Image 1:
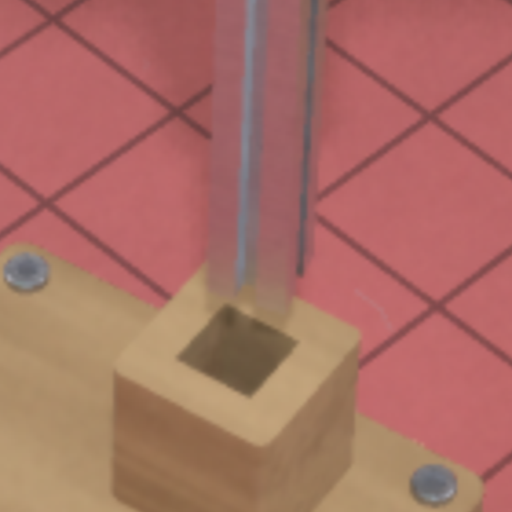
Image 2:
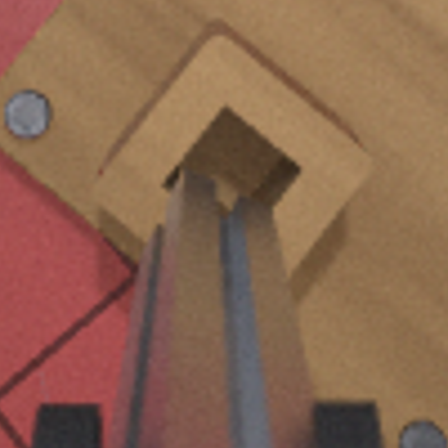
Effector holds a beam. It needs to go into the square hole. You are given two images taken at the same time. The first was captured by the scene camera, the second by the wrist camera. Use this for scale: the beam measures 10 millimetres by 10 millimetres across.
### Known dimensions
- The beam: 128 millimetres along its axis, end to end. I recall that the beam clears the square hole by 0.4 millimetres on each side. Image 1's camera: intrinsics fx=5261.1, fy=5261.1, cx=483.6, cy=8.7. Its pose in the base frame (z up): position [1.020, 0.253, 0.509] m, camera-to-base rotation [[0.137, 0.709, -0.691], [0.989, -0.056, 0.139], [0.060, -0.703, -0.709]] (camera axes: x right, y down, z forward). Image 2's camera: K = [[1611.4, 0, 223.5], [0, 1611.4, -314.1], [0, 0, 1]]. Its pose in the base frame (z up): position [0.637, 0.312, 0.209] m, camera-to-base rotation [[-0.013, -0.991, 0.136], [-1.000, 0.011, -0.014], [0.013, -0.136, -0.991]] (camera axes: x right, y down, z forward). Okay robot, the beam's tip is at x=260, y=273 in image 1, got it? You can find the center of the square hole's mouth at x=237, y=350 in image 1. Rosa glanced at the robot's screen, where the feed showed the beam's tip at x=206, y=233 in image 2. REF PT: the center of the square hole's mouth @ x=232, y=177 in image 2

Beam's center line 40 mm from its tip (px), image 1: x=270, y=39
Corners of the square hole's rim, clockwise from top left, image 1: x=225, y=303, x=300, y=341, x=250, y=398, x=174, y=359
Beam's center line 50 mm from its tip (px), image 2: x=208, y=374
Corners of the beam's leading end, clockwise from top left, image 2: x=184, y=165, x=272, y=209, x=229, y=301, x=140, y=257
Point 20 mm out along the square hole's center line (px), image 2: x=236, y=211
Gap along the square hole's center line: 9.1 mm
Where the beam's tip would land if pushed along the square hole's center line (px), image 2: x=206, y=216
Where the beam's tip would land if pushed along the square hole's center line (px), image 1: x=257, y=323
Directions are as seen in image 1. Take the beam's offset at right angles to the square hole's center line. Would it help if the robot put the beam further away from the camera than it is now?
No
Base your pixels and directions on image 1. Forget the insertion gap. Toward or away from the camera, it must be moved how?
Toward the camera
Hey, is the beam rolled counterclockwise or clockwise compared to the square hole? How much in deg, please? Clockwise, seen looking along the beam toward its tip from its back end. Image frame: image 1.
Counterclockwise, 13.1°
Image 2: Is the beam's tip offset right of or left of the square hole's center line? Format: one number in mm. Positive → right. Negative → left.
-2.8
